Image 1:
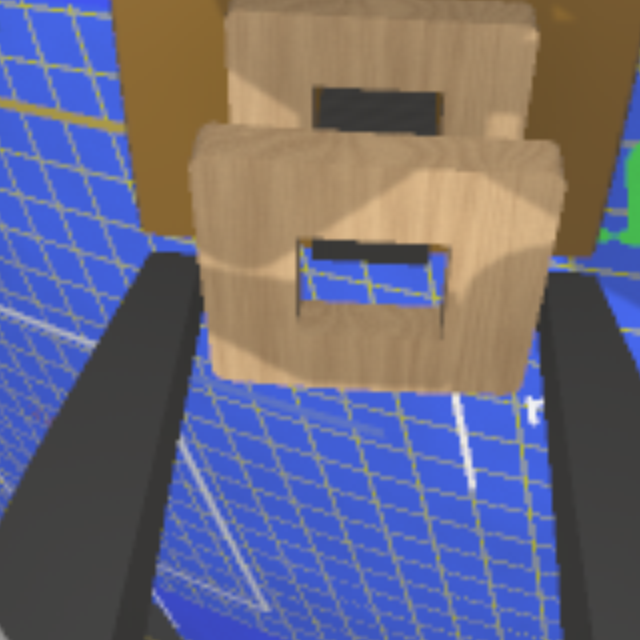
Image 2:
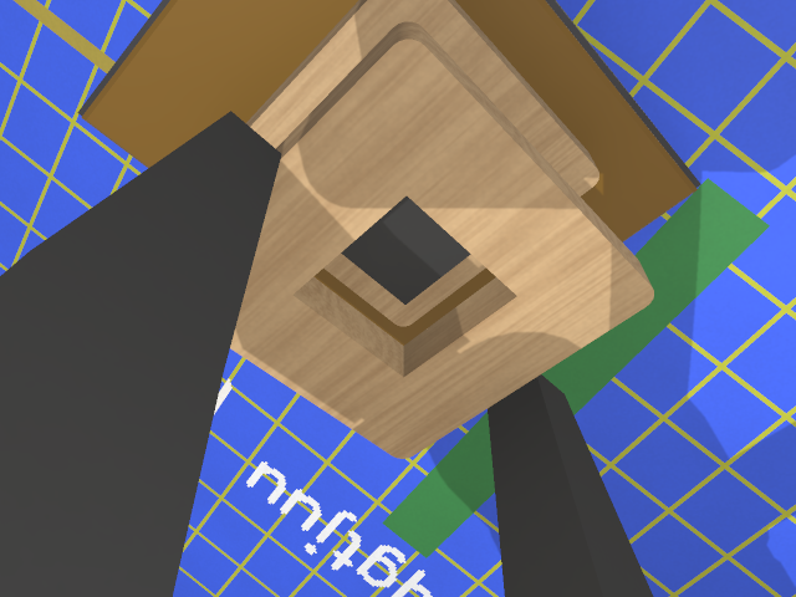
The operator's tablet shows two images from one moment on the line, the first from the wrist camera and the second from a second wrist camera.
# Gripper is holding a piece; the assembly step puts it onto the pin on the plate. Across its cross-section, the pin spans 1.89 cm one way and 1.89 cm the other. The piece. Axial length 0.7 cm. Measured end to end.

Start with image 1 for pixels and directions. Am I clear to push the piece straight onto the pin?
Yes. It's lined up and straight, so guide it straight on.
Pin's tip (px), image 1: (371, 222)
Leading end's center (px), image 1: (373, 257)
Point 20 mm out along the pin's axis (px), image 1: (366, 320)
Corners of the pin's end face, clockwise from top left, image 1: (310, 174), (437, 180), (428, 265), (311, 259)
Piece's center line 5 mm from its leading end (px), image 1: (372, 281)
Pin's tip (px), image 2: (406, 236)
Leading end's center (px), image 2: (404, 265)
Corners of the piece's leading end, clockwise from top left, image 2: (408, 11), (646, 267), (402, 430), (162, 264)
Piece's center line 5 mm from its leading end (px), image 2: (405, 286)
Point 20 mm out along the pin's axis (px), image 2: (408, 317)
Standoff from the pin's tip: 6.6 mm
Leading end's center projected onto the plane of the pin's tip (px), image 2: (404, 241)
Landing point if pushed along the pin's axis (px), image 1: (374, 226)
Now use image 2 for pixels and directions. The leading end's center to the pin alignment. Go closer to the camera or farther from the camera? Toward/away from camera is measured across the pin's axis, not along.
Closer
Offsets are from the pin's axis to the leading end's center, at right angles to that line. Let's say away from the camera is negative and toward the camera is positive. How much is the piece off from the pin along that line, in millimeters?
-1.0 mm
